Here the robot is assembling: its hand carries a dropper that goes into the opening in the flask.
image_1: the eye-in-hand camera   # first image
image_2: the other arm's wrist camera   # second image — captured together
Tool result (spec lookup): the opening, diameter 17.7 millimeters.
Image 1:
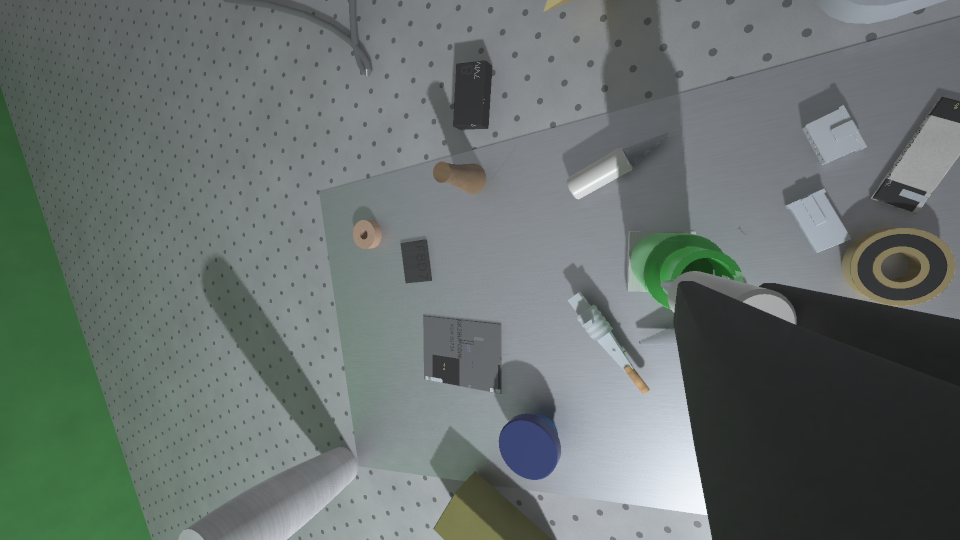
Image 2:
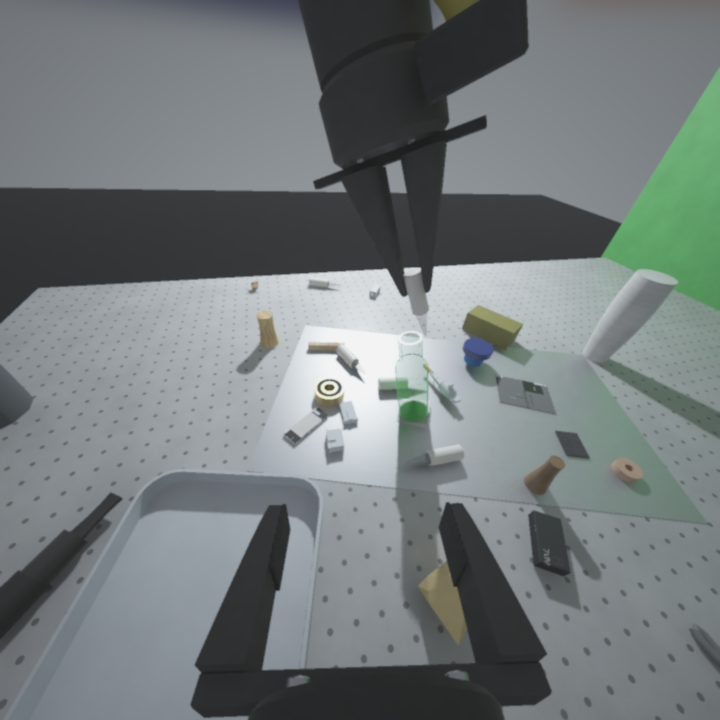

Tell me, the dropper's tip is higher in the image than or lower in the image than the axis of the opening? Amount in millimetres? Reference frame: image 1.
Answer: 0.6 mm lower

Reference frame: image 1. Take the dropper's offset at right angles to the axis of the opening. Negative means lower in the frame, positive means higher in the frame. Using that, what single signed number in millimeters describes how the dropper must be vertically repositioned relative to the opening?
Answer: +0.6 mm

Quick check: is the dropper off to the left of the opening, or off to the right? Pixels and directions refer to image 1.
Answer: It's off to the left.

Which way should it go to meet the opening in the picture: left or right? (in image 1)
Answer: Right

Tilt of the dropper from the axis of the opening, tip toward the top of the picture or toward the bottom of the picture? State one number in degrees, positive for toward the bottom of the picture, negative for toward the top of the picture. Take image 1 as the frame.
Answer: -0.8
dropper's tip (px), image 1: (663, 284)
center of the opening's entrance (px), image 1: (706, 282)
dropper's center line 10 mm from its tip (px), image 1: (674, 288)
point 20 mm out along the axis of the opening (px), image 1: (723, 290)
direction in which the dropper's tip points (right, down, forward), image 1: [0.08, -0.11, 0.99]
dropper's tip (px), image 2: (425, 335)
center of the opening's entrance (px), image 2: (410, 337)
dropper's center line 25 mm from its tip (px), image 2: (420, 311)
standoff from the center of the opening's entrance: 2.4 mm
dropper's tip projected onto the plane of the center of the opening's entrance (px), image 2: (425, 337)
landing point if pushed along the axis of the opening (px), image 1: (662, 283)

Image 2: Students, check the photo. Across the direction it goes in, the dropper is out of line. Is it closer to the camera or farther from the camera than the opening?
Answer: Closer

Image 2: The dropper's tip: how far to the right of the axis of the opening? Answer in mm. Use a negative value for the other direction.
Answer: 14.2

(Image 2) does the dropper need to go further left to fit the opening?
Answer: yes
